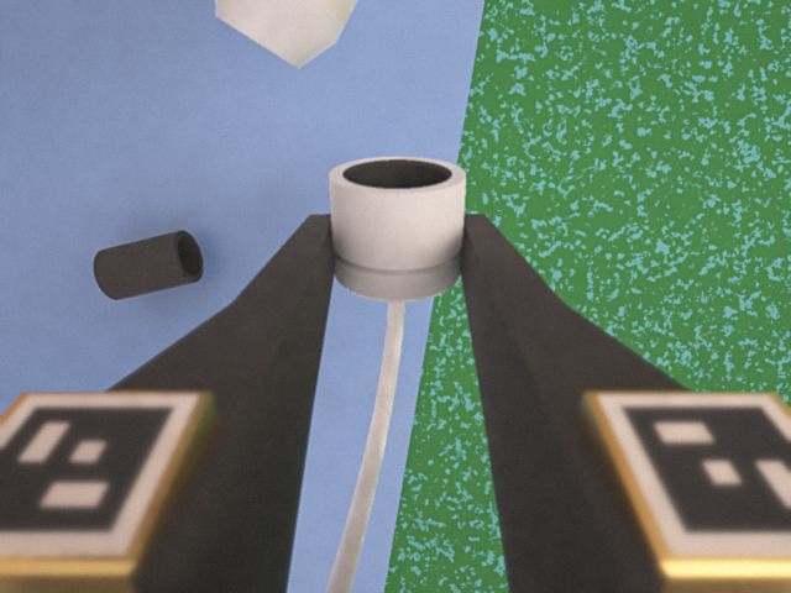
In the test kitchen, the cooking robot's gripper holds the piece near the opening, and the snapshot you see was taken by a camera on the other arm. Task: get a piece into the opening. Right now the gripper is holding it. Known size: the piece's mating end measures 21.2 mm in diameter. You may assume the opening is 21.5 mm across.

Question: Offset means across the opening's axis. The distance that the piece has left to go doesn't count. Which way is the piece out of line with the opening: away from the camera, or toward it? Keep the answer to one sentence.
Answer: It is out of line toward the camera.
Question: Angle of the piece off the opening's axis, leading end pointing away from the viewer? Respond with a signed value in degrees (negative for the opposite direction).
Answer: -7.1
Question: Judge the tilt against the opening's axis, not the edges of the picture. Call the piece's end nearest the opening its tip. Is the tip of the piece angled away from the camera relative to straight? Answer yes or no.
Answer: no
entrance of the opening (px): (397, 173)
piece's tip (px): (258, 43)
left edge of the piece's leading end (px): (216, 17)
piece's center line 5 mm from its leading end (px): (272, 14)
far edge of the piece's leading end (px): (261, 45)
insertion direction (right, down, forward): [0.00, 0.88, 0.47]
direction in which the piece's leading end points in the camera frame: [-0.52, 0.82, 0.26]
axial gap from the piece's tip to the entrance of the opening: 25 mm
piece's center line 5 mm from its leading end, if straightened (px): (254, 8)
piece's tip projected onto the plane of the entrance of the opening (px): (275, 194)
